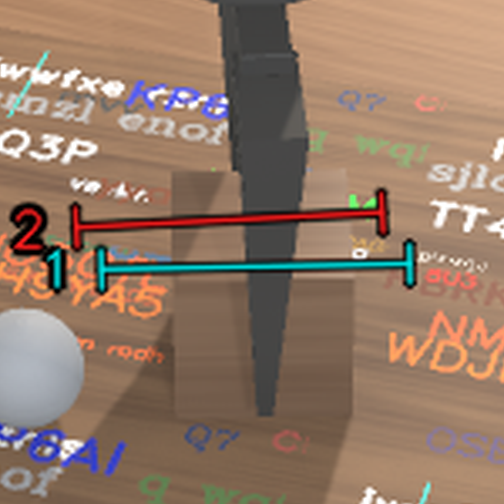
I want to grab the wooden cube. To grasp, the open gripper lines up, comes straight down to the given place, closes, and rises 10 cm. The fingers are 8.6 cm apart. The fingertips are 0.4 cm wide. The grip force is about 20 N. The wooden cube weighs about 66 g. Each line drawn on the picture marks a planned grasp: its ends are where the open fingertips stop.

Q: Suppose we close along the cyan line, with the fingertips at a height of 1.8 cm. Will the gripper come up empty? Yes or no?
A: No
